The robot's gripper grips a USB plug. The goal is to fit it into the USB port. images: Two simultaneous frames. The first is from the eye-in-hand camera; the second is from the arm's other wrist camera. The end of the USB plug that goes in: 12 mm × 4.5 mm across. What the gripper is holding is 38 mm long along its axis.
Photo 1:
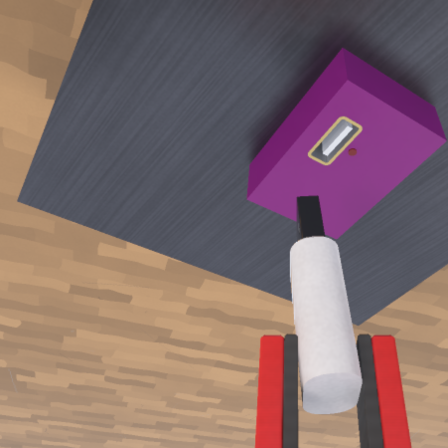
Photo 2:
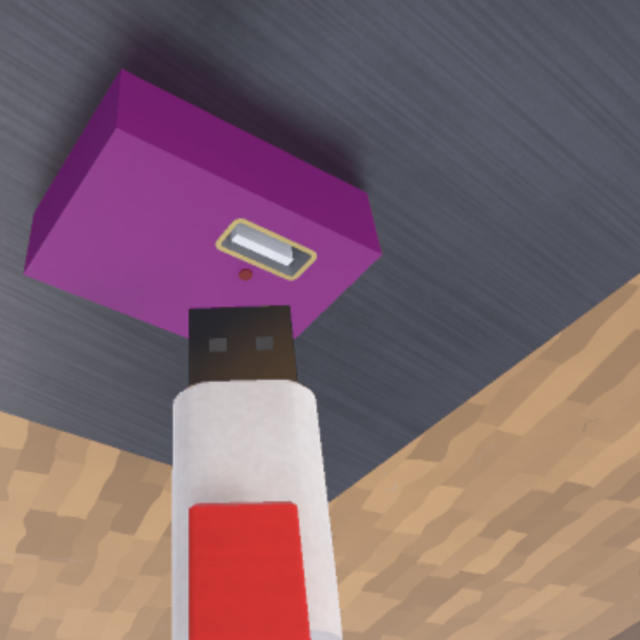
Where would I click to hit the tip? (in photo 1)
(307, 215)
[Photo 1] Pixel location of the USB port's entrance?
(334, 141)
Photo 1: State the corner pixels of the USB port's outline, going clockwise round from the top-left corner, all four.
(342, 118), (360, 128), (327, 163), (310, 154)
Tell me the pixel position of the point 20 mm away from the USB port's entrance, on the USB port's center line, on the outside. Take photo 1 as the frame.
(340, 204)
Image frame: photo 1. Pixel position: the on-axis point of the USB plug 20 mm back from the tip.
(318, 295)
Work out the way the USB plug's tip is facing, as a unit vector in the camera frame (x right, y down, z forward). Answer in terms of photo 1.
[-0.08, -0.72, 0.69]
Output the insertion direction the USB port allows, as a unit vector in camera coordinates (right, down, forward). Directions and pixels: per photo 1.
[-0.01, -0.71, 0.70]
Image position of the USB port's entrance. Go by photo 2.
(266, 250)
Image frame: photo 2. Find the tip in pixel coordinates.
(239, 316)
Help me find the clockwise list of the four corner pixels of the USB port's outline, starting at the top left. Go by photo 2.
(239, 221), (313, 255), (292, 277), (219, 245)
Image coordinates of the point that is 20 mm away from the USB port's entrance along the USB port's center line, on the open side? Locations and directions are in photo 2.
(278, 360)
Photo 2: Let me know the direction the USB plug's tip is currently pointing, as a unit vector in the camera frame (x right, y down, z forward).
[0.00, -0.78, 0.63]
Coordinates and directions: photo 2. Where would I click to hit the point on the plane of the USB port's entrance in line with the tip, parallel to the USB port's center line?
(232, 215)
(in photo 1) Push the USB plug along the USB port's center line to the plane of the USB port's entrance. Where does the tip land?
(305, 157)
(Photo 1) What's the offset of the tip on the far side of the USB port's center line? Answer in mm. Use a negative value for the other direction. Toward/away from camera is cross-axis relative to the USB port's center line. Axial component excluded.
4.1
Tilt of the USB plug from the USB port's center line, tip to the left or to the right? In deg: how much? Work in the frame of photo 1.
left, 4 deg
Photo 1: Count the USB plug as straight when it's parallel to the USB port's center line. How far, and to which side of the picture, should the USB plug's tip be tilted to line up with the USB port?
4° to the right
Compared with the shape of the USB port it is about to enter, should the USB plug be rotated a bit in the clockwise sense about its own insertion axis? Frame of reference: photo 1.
Yes
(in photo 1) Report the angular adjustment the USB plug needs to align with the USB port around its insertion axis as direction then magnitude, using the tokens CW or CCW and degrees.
CW 34
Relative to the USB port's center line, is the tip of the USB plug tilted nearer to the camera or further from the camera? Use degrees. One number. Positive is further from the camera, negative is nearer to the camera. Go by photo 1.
-1
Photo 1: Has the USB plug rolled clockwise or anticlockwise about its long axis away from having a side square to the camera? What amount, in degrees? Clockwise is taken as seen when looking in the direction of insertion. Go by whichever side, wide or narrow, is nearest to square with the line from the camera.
clockwise, 6 deg
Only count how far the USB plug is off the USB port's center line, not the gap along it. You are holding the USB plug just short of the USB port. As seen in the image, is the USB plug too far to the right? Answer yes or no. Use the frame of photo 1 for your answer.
No
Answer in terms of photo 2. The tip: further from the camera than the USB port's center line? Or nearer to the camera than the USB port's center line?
nearer
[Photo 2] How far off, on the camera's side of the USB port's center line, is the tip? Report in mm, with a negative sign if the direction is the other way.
7.0
